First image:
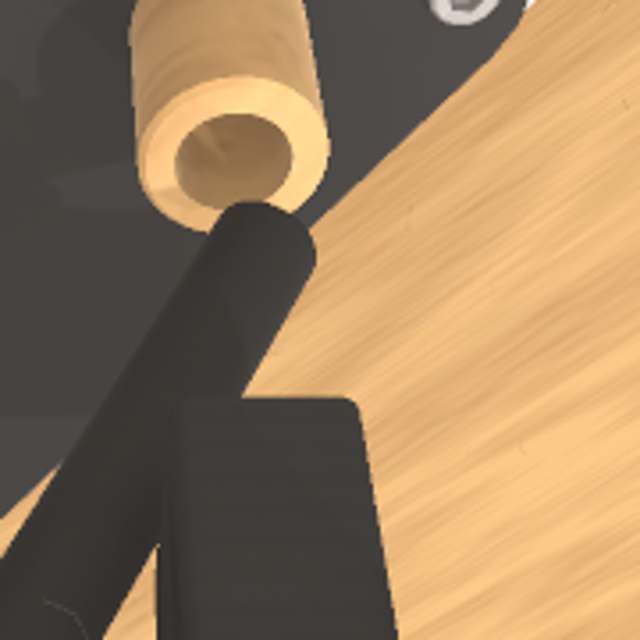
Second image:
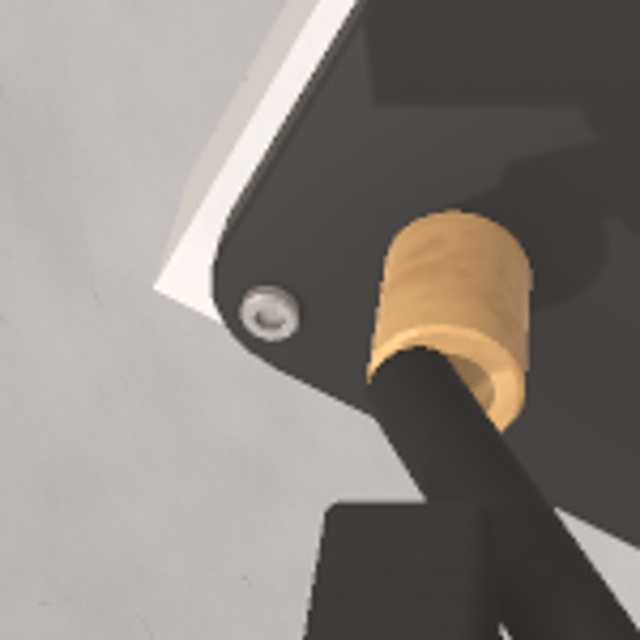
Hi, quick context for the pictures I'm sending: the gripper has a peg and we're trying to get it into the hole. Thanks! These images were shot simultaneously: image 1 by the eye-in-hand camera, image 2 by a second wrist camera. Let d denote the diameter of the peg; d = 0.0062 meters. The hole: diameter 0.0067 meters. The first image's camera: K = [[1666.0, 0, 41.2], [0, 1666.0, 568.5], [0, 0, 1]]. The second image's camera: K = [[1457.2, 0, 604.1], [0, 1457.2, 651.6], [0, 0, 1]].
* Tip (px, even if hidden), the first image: [268, 239]
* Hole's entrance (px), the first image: [233, 162]
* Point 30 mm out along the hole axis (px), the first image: [282, 576]
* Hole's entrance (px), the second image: [446, 391]
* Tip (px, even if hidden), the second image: [407, 382]
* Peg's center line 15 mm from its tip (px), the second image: [499, 521]
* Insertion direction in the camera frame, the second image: [0.00, -0.77, 0.63]
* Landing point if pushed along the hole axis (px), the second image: [410, 354]
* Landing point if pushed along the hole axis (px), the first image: [264, 208]

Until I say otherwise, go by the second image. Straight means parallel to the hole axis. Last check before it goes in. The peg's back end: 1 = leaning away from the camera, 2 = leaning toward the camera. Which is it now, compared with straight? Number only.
2

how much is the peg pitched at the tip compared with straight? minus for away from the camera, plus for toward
-8°

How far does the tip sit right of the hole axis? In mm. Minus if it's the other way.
-3

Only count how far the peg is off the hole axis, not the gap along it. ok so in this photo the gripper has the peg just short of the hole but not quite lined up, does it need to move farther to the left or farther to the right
farther to the right

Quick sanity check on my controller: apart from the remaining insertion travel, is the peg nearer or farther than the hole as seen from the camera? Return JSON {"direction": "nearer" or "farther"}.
{"direction": "nearer"}

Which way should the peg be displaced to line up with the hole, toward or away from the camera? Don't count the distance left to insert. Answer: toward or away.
away
